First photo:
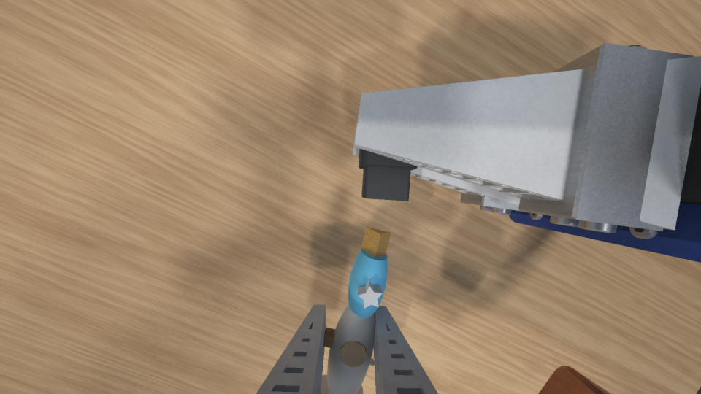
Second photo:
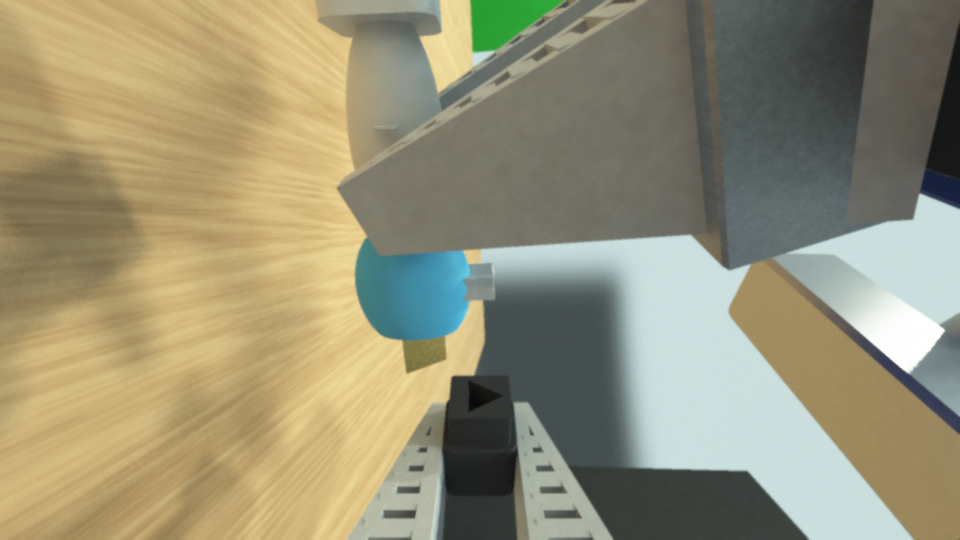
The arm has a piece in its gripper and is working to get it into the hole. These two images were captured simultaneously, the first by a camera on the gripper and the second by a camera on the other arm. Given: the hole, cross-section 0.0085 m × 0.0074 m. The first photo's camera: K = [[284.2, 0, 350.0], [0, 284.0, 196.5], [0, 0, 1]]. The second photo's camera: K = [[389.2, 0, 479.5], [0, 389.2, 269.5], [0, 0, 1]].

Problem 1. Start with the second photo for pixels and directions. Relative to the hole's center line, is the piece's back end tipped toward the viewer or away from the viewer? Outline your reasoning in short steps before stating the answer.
If it were straight, the piece would be seen about 47° from end-on
It's seen about 56° from end-on
Its back end leans 56 - 47 = 9° away from the viewer, so its tip points toward the viewer
Answer: Away
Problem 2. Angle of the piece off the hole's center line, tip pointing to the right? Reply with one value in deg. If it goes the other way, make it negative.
1
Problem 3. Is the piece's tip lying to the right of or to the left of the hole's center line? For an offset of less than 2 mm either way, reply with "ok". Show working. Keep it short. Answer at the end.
Tip at (422, 360), hole at (479, 395)
Gap along the axis ≈ 10.5 mm
Pushed straight in, it lands at (426, 399)
Its miss has a component of 54.0 px to the left
Scale that way ≈ 4.91 px/mm
Offset = 54.0 / 4.91 = 11.0 mm
Answer: Left
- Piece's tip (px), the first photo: (379, 231)
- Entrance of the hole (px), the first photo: (383, 198)
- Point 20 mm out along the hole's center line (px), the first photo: (378, 272)
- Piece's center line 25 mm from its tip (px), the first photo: (361, 307)
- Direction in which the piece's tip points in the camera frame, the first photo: [0.22, -0.97, -0.07]
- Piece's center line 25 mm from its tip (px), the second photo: (408, 233)
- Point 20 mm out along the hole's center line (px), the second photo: (479, 317)
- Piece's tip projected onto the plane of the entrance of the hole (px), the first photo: (381, 197)
